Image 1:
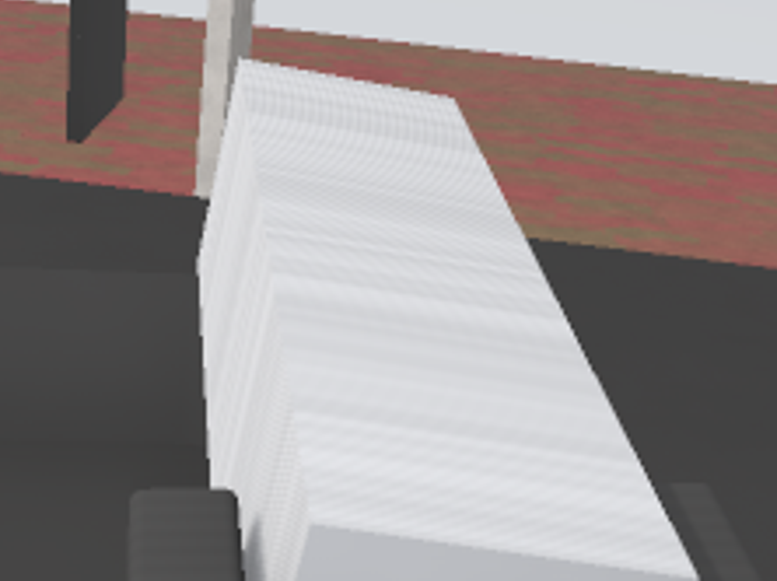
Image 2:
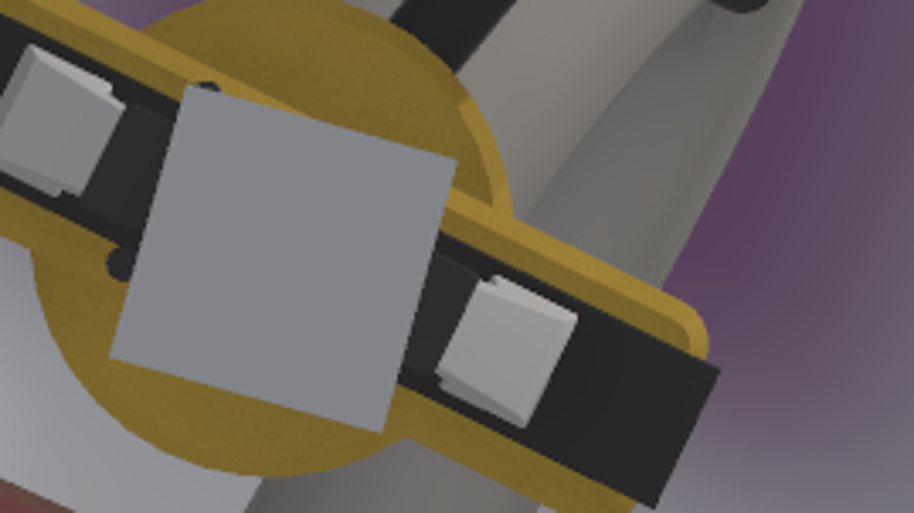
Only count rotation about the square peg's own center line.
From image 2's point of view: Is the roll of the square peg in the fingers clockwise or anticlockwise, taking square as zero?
Anticlockwise
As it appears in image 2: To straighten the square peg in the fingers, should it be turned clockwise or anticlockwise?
Clockwise
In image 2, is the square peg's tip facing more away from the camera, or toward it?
Toward
